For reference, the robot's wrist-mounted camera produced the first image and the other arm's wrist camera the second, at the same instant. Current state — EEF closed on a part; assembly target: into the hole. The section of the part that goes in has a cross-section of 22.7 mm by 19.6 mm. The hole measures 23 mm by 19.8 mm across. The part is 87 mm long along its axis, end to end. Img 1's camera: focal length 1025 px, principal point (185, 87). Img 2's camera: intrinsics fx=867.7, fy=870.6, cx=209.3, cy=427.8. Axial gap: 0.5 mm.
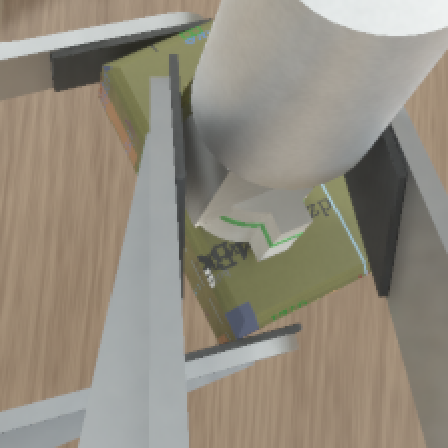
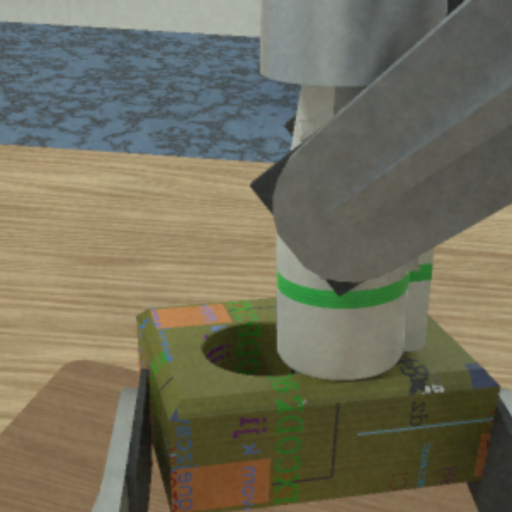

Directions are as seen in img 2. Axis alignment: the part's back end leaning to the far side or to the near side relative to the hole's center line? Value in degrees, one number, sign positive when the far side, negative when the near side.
-1
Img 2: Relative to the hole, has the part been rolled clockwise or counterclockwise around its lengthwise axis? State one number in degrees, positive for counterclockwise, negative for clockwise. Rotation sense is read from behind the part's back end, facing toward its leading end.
-3
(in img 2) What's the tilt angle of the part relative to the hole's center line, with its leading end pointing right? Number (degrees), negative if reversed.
+2
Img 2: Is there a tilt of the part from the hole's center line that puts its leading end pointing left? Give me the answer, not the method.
No
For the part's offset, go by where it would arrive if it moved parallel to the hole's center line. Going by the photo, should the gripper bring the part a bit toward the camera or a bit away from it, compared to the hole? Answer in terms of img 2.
A bit away from the camera, 2 mm.
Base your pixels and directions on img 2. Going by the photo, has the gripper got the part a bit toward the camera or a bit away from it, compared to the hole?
A bit toward the camera, 2 mm.
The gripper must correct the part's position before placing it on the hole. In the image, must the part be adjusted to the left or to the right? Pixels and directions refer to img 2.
To the left
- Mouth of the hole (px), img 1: (235, 116)
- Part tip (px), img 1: (239, 184)
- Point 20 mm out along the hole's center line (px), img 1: (257, 77)
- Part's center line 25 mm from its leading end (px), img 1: (264, 138)
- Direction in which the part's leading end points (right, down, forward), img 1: [-0.10, 0.35, 0.93]
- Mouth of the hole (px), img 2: (264, 346)
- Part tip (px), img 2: (339, 351)
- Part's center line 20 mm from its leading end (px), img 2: (344, 227)
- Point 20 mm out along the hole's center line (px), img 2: (267, 224)
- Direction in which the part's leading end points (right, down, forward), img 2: [0.04, 0.85, 0.53]
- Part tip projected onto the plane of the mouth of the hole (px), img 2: (339, 354)
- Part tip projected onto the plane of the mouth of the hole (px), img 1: (238, 185)
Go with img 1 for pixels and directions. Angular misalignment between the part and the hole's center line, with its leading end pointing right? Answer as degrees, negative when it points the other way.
+1
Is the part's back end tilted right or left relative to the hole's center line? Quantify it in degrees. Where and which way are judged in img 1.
1 degree left
